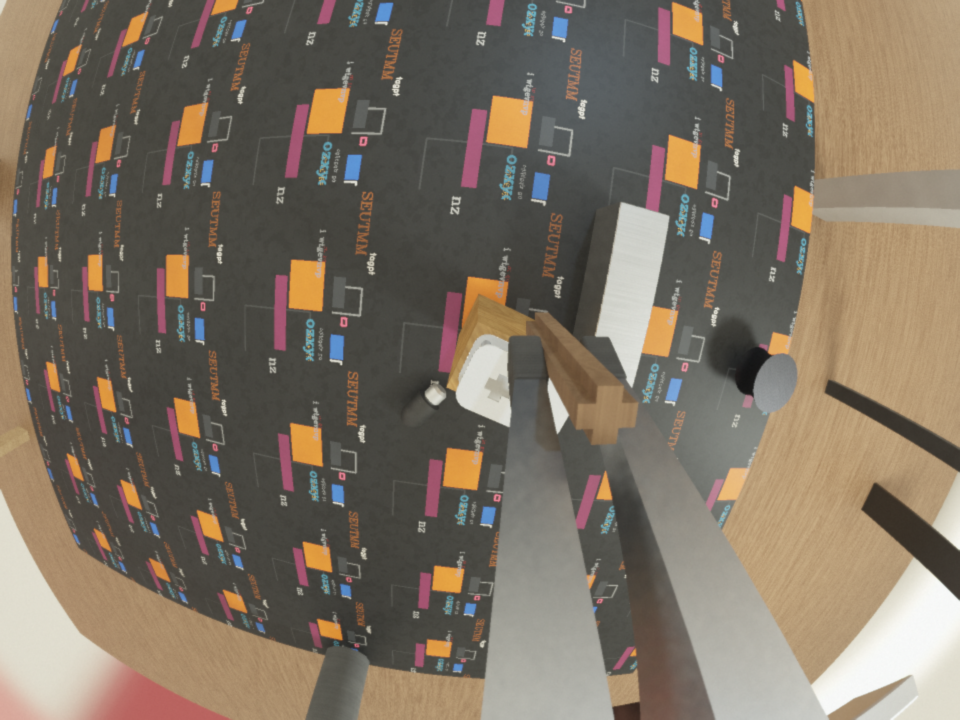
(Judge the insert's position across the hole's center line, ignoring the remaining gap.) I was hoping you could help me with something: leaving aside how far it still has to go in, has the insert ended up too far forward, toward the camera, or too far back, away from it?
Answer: forward

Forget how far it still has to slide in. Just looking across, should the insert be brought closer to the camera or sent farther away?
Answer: farther away

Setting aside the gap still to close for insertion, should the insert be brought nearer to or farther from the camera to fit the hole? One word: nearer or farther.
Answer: farther

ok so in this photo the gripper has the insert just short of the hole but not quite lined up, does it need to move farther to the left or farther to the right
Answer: farther to the left

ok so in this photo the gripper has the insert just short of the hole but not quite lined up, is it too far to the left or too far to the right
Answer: too far to the right

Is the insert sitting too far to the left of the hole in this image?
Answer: No

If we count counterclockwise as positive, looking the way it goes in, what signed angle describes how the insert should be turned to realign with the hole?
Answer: -25°

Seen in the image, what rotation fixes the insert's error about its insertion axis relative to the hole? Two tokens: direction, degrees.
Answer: clockwise 25

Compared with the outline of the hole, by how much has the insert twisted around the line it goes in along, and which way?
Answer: Anticlockwise, 25°.
